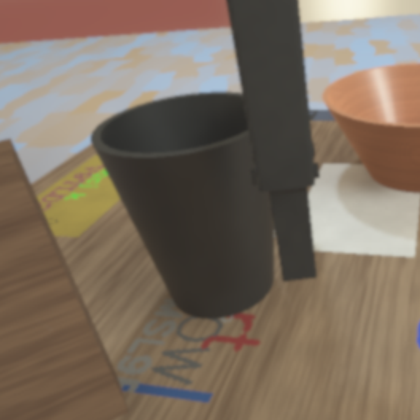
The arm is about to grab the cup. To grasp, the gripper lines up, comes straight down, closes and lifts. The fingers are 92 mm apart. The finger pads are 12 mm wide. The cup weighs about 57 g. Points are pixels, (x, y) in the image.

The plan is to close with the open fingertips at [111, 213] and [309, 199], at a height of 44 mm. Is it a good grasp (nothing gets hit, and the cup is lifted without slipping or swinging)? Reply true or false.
true
